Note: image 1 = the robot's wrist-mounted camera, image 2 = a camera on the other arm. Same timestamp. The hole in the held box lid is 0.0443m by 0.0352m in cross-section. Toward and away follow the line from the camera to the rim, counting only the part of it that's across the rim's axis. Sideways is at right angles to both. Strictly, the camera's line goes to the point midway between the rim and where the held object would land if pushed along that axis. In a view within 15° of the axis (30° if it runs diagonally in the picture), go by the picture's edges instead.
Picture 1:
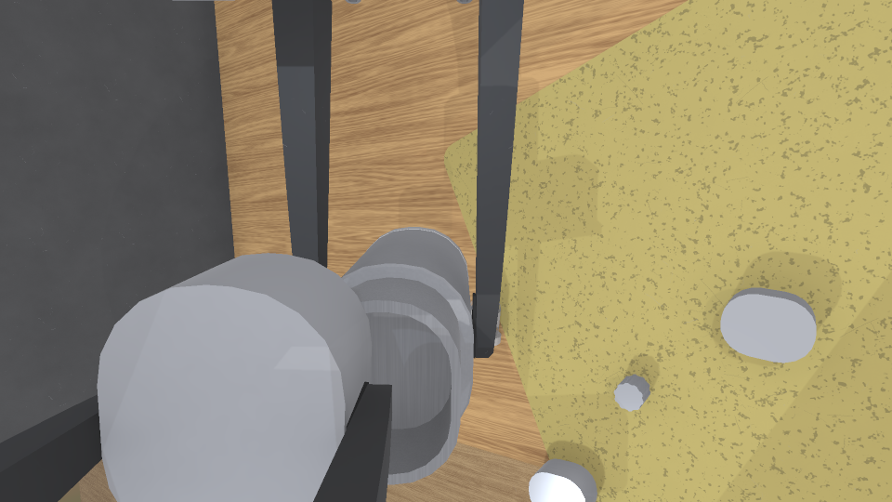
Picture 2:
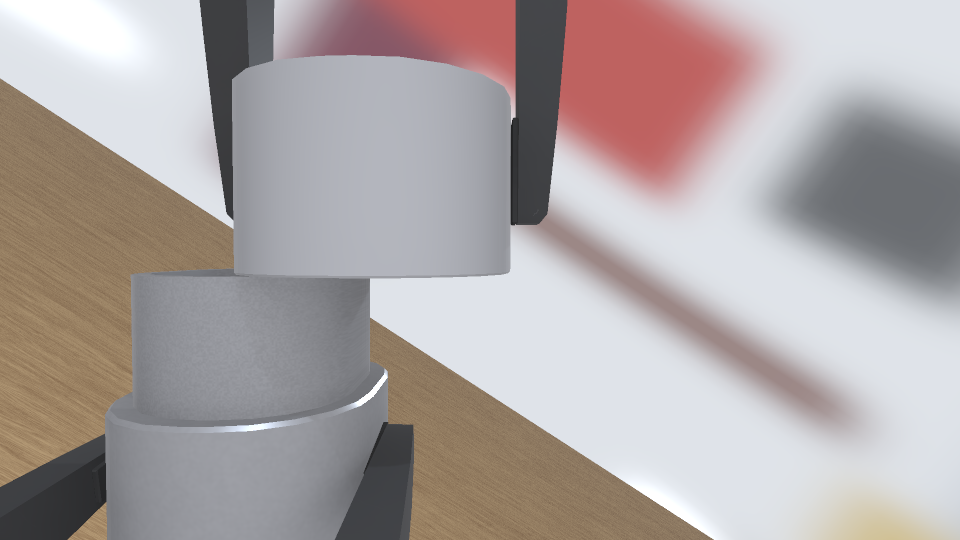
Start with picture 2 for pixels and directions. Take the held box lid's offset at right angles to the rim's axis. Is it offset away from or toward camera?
Toward
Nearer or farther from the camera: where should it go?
farther
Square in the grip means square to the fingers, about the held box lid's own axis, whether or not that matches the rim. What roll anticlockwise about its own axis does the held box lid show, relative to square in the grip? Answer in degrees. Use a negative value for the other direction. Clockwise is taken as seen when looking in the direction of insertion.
-3
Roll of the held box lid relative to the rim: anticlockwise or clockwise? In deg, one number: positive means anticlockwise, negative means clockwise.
-3
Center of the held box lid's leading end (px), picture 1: (277, 366)
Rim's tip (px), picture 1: (382, 396)
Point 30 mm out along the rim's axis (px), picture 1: (354, 487)
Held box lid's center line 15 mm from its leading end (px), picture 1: (248, 400)
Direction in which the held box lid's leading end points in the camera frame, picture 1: [0.03, -0.19, 0.98]
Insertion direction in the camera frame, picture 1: [0.03, -0.19, 0.98]
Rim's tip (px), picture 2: (265, 271)
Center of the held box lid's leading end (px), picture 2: (386, 271)
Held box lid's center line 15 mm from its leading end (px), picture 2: (386, 178)
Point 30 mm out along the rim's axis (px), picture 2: (264, 98)
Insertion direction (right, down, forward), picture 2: [0.00, 1.00, 0.03]
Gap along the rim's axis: 0 mm
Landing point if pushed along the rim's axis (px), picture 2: (386, 273)
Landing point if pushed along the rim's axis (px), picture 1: (278, 365)
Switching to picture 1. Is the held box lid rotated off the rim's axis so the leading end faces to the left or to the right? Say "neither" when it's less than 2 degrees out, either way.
neither
